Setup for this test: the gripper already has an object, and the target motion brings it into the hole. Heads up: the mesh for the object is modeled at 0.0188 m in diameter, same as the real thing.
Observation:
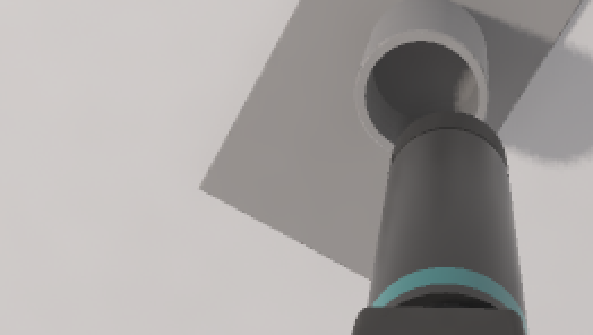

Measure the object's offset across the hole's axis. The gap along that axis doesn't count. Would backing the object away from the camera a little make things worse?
Yes

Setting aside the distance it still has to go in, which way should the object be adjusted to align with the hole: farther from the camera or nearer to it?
Nearer

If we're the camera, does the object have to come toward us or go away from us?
toward us

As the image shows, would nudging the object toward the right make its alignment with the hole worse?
Yes
